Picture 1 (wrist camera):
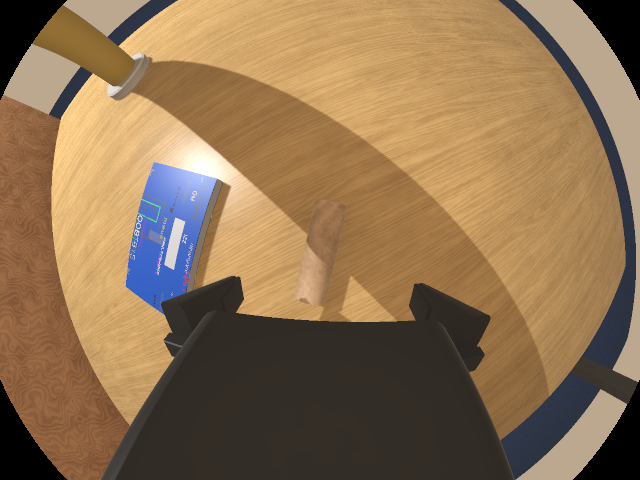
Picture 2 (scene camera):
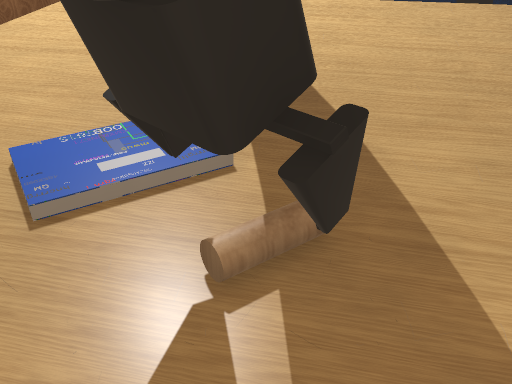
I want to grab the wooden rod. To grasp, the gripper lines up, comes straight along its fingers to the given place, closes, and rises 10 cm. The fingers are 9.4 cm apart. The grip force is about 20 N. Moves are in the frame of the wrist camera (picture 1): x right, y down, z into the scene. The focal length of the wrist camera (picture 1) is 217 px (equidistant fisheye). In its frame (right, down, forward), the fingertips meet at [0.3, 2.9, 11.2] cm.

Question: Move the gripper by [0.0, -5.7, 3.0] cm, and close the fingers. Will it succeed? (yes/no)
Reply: no

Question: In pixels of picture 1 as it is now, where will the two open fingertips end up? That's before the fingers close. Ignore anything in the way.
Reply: [257, 196] and [393, 200]
